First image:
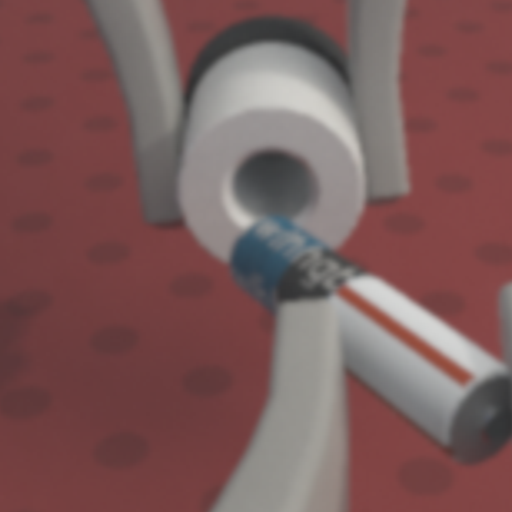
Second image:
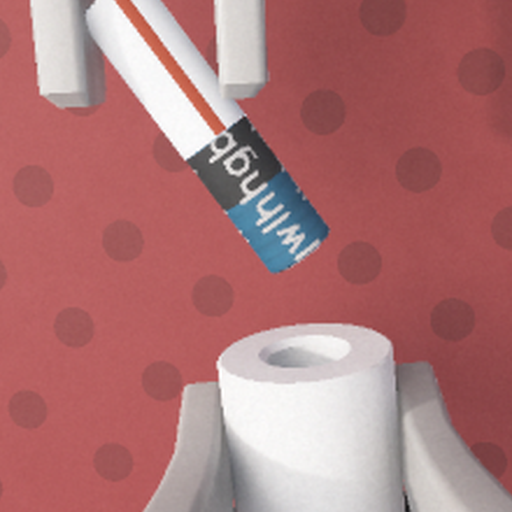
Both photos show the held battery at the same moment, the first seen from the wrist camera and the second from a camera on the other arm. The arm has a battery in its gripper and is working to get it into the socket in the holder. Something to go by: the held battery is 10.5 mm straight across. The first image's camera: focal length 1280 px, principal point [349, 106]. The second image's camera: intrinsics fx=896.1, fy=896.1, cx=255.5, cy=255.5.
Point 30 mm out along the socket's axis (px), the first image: [269, 301]
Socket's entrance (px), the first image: [271, 191]
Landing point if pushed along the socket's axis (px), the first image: [265, 205]
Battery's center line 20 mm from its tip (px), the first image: [352, 319]
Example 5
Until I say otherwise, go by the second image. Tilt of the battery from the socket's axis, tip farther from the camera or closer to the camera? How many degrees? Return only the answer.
2° closer
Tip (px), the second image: [301, 252]
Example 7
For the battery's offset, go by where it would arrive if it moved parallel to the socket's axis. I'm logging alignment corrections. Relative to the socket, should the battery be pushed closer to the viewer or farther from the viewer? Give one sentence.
It should be pushed closer to the viewer.
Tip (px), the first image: [264, 253]
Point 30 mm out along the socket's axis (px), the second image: [283, 143]
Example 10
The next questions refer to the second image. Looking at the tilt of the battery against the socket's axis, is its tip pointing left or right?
Right
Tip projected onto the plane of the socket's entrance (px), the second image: [311, 345]
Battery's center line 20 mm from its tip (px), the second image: [217, 139]
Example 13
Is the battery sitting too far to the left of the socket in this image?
No
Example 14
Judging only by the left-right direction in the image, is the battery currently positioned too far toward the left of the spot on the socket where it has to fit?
No
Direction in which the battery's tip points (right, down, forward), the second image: [0.60, 0.79, 0.14]
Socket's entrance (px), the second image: [304, 350]
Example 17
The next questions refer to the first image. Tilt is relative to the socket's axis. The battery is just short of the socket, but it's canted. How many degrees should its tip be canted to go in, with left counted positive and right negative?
-31°
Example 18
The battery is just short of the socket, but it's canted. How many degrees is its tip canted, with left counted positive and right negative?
+31°
